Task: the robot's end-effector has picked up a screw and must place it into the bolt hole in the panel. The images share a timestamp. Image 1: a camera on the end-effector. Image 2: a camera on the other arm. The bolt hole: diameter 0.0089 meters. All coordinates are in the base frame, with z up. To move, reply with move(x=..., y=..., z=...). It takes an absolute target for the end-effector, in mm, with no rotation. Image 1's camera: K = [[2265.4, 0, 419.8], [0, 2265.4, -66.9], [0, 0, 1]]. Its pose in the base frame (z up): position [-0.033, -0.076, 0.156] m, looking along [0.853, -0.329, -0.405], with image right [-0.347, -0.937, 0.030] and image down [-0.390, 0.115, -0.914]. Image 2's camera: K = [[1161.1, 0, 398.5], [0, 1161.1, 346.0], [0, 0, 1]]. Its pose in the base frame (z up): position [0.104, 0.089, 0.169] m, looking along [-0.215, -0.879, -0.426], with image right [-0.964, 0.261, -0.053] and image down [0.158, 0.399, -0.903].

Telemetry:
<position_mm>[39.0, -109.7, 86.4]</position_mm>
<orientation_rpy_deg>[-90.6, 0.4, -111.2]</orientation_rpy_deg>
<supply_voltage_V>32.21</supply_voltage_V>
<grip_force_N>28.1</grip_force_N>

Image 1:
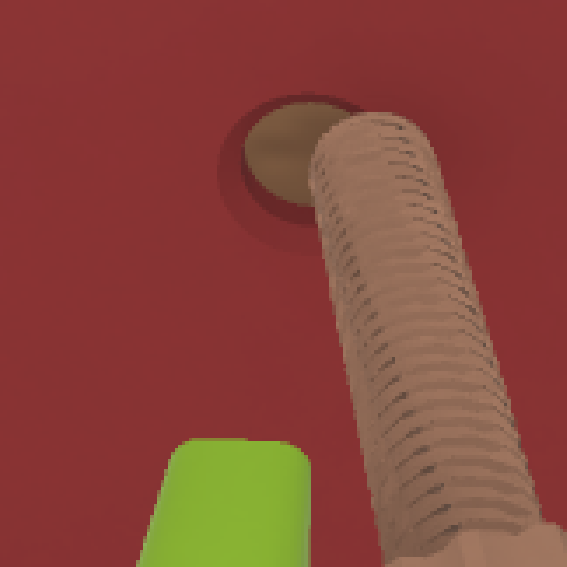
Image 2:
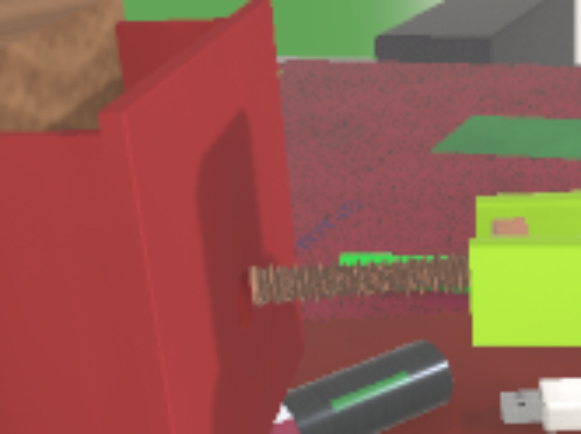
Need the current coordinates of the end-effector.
[39.0, -109.7, 86.4]
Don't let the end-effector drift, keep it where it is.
move(x=39.0, y=-109.7, z=86.4)
